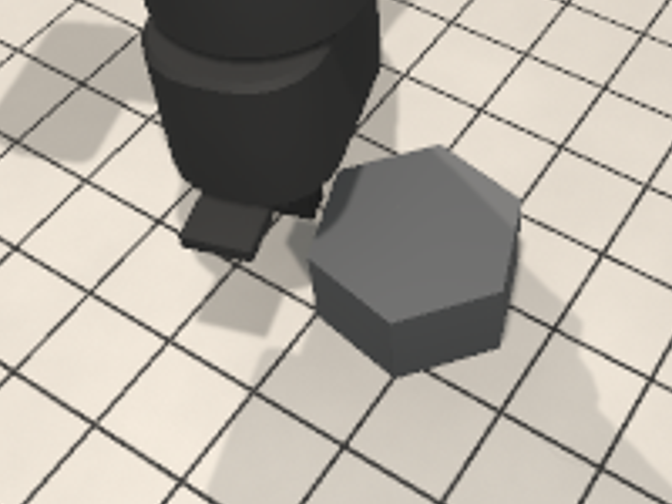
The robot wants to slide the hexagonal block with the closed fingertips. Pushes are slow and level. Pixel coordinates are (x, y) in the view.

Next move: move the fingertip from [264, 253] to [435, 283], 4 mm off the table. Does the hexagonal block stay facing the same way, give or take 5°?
Yes
